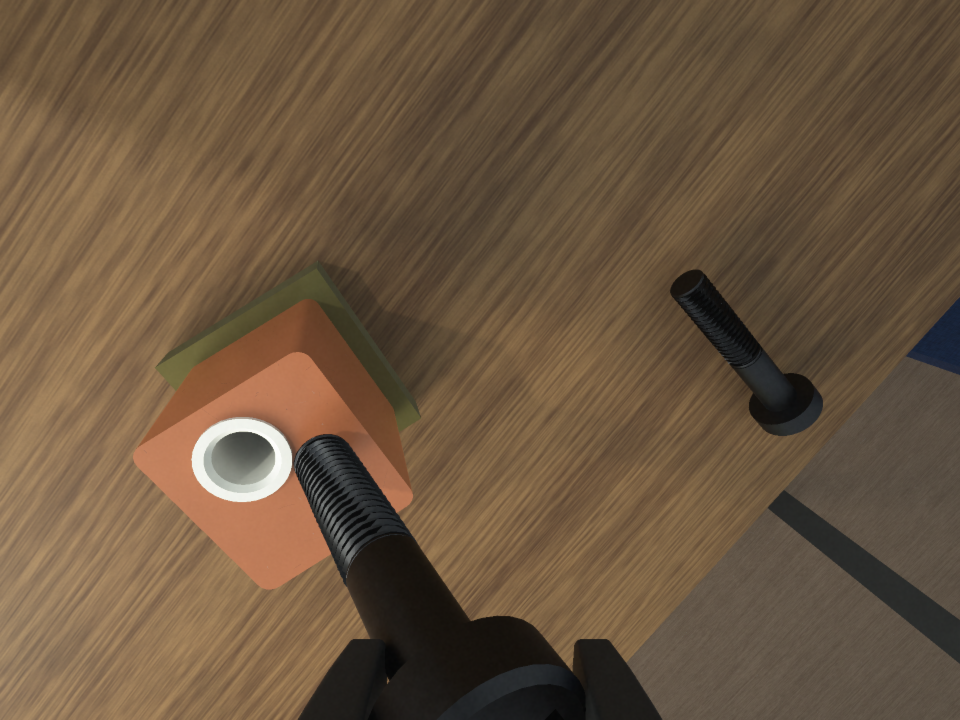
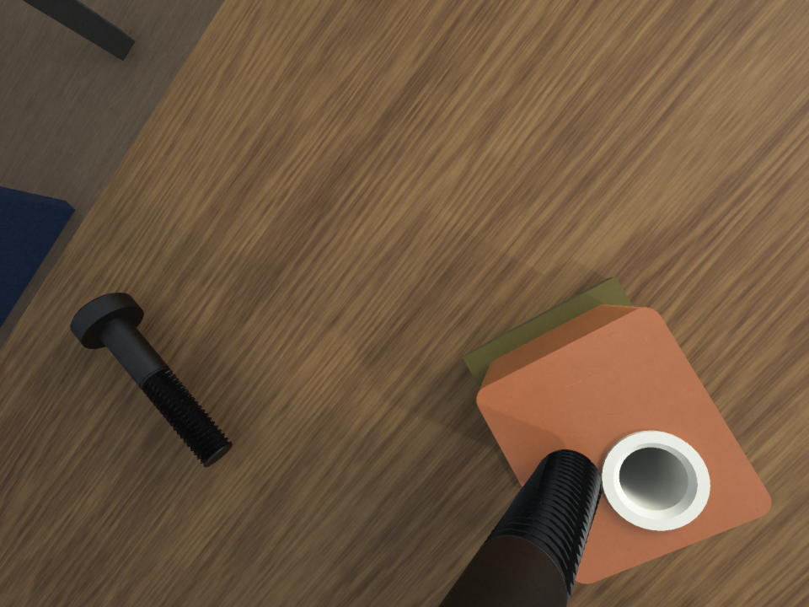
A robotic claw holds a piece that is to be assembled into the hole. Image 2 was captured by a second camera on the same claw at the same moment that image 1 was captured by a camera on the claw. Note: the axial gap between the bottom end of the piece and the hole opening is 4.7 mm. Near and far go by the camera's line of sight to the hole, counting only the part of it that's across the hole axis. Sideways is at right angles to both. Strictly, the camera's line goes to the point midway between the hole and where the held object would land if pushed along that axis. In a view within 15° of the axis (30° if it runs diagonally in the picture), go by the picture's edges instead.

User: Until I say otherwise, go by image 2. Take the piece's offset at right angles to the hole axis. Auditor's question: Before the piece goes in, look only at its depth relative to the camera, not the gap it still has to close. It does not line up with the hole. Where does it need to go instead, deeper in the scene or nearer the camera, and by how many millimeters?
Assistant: Deeper in the scene, 11.9 mm
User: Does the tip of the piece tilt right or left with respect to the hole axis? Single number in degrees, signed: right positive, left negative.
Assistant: 14
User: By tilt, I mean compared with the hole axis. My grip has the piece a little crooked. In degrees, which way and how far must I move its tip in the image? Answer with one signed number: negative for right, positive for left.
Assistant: 14°
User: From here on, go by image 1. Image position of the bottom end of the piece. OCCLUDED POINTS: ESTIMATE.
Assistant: [323, 459]
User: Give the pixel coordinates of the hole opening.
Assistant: [243, 461]
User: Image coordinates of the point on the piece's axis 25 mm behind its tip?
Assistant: [343, 495]
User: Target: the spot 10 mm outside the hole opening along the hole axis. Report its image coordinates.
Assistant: [238, 476]
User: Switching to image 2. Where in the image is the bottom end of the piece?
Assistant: [569, 478]
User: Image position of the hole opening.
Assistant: [654, 481]
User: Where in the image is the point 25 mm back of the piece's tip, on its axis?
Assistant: [554, 510]
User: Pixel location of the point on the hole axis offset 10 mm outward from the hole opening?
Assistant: [664, 493]
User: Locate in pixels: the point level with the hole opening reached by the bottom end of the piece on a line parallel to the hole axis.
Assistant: [568, 473]
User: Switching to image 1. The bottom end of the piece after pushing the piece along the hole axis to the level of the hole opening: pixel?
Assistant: [323, 452]
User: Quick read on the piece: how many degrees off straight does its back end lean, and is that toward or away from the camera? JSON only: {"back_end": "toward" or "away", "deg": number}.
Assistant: {"back_end": "toward", "deg": 5}
